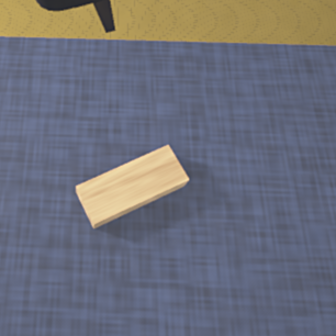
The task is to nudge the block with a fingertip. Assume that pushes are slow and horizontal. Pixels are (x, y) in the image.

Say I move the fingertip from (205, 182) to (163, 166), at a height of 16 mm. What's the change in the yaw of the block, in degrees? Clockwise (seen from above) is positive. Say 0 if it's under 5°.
-12
